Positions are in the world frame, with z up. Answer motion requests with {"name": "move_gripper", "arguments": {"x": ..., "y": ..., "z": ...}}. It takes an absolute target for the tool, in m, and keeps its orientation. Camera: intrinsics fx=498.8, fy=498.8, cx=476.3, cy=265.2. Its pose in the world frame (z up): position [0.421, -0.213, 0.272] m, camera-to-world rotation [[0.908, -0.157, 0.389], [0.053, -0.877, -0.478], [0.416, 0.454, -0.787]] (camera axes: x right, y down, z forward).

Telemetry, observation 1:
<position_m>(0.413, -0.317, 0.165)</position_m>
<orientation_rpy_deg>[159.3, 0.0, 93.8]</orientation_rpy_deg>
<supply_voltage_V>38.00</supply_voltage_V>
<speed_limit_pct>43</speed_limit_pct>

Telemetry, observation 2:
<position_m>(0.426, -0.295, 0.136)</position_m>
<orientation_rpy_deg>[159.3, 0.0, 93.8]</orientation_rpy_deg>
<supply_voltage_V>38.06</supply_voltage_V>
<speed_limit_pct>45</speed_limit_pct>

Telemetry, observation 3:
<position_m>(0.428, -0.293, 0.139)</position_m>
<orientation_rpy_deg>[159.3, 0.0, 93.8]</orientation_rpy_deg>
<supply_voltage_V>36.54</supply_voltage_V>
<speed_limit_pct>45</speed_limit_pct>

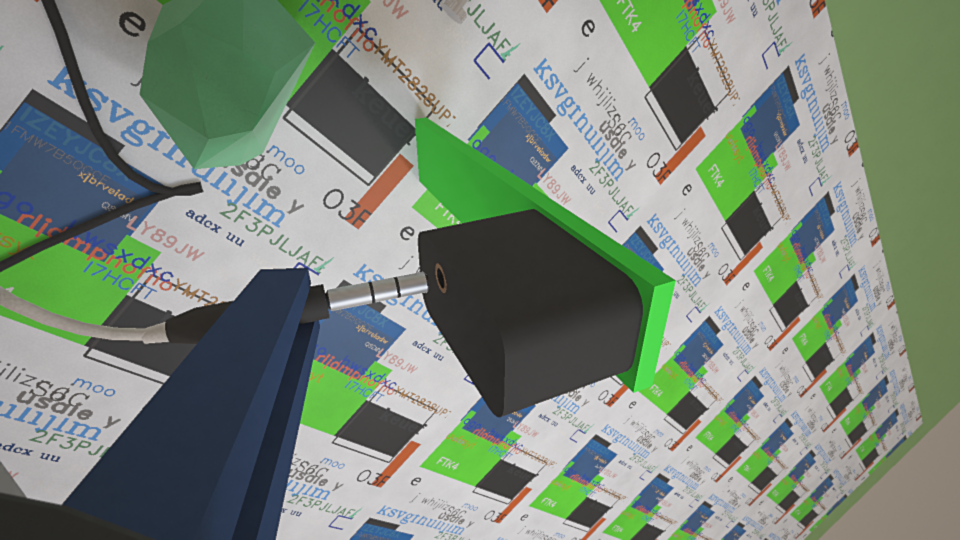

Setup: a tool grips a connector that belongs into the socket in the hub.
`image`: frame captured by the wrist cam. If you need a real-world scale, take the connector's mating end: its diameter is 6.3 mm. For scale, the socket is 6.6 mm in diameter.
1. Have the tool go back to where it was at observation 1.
{"name": "move_gripper", "arguments": {"x": 0.413, "y": -0.317, "z": 0.165}}

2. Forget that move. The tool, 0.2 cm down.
{"name": "move_gripper", "arguments": {"x": 0.428, "y": -0.293, "z": 0.137}}

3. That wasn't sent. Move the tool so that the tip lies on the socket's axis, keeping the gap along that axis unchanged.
{"name": "move_gripper", "arguments": {"x": 0.428, "y": -0.294, "z": 0.138}}
